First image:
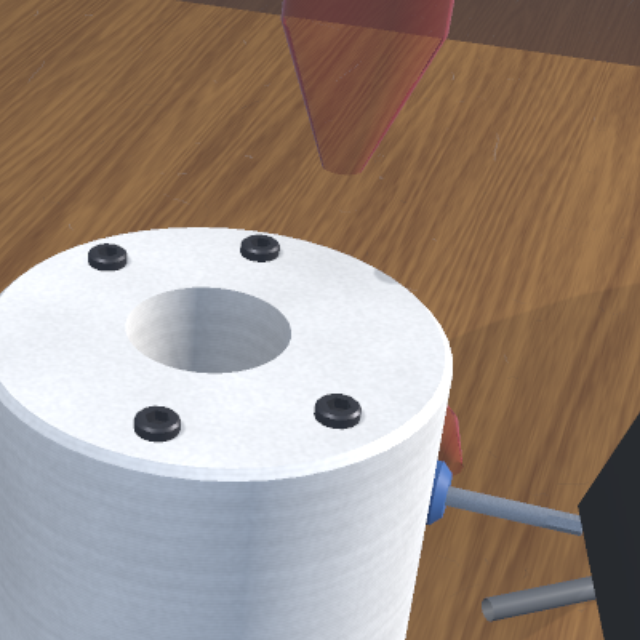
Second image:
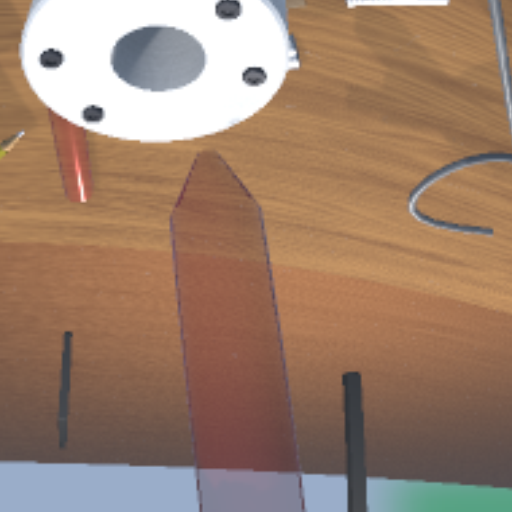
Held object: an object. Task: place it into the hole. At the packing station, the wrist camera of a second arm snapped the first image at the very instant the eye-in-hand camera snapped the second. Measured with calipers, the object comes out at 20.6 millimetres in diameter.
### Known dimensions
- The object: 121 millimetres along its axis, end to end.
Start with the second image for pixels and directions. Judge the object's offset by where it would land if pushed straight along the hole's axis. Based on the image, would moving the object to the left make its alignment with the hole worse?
No

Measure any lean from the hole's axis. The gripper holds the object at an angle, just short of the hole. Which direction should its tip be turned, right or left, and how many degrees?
Right, 6.5 degrees

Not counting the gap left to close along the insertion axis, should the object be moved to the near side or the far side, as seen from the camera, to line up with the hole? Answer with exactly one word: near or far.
near

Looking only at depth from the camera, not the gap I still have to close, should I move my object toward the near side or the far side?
Toward the near side.

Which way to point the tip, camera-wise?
Away from the camera.

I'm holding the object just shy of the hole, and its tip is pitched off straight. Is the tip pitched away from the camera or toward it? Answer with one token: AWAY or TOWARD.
TOWARD

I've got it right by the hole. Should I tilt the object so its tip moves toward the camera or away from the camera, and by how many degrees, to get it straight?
Tip away from the camera, 1.6°
